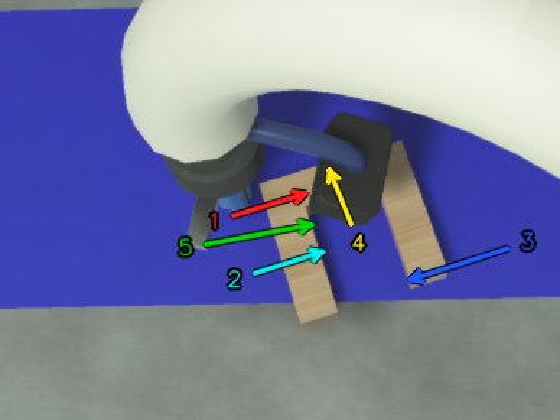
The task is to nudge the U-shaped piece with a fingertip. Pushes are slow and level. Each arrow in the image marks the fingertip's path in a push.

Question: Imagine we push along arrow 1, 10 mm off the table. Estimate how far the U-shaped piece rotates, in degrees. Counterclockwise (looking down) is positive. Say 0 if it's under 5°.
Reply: -17
